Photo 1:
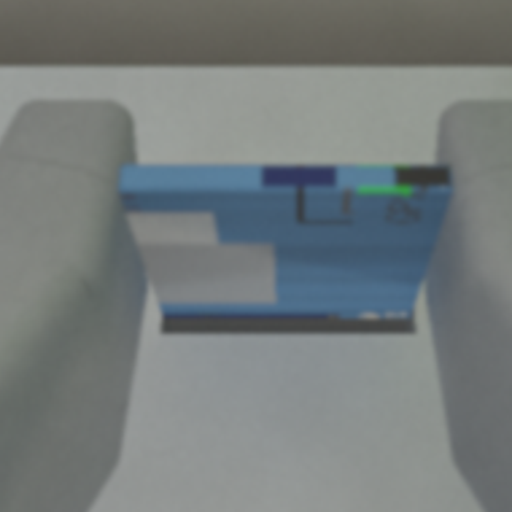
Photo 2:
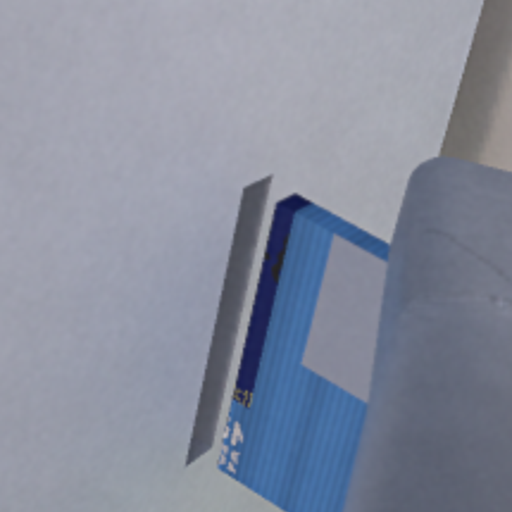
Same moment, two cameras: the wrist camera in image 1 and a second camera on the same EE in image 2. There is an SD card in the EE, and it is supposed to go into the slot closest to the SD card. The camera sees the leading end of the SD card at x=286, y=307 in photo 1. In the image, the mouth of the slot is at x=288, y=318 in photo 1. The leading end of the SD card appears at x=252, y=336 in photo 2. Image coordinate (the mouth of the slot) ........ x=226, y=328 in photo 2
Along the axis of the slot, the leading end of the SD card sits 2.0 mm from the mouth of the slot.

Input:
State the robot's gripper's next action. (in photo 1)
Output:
It's lined up and straight, so push it straight in.
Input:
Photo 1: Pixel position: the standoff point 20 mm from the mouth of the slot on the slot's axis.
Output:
x=288, y=248
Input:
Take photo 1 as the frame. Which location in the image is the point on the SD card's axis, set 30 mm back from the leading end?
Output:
x=285, y=187
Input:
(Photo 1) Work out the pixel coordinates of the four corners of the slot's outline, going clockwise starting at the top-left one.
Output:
x=162, y=301, x=414, y=301, x=416, y=334, x=160, y=334
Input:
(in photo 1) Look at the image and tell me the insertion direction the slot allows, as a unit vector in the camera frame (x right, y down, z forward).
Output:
[0.00, 0.53, 0.84]
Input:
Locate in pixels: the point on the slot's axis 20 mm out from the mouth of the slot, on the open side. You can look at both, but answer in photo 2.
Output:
x=456, y=465
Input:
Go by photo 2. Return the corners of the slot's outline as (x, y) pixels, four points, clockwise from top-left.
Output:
x=243, y=187, x=273, y=173, x=212, y=447, x=184, y=467
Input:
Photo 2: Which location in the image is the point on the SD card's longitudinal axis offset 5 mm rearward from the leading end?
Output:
x=307, y=369
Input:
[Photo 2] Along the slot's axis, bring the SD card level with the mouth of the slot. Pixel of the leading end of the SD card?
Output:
x=231, y=323
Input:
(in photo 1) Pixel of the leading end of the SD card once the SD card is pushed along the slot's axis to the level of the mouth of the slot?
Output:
x=286, y=313
